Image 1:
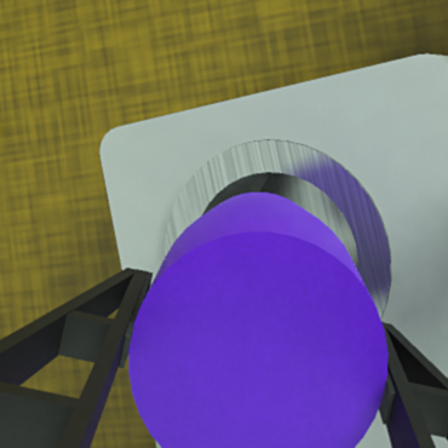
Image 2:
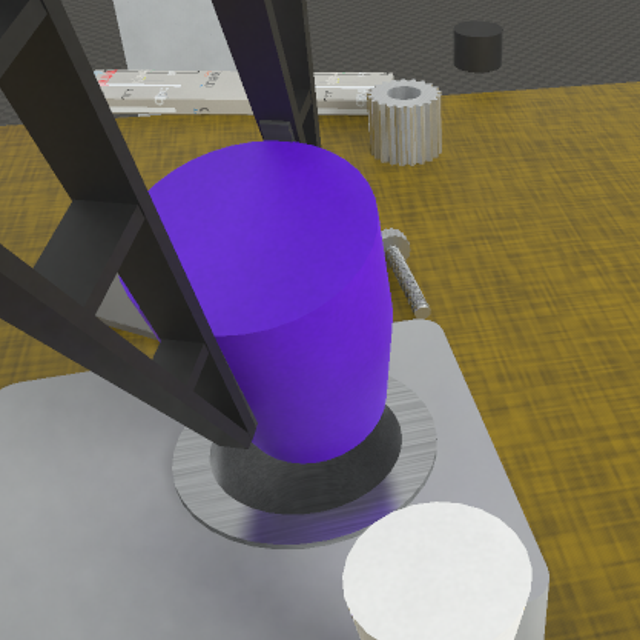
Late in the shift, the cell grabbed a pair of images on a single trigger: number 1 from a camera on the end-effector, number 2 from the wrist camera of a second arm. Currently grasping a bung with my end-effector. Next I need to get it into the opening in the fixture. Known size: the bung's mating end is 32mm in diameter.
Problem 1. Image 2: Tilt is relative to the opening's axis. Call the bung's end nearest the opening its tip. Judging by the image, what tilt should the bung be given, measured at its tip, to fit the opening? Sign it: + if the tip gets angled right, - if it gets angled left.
-8°
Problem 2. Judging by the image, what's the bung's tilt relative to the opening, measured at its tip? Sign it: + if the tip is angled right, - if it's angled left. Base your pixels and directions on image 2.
8°
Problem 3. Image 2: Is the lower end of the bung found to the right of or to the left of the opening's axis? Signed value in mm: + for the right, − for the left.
2.1
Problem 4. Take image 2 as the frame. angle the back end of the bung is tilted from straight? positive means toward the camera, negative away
+16°
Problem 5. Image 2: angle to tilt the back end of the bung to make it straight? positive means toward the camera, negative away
-16°
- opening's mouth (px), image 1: (273, 259)
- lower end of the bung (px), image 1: (257, 259)
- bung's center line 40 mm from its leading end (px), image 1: (258, 356)
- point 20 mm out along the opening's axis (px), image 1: (240, 285)
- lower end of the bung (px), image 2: (314, 398)
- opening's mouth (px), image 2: (307, 443)
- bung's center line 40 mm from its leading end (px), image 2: (251, 237)
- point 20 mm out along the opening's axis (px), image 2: (295, 351)
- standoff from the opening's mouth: 10.1 mm
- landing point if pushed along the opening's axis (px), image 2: (319, 442)
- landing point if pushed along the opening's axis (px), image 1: (273, 248)
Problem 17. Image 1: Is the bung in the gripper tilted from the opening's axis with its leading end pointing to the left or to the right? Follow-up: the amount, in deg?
left, 17 degrees
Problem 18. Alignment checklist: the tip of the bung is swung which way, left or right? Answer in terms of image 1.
left
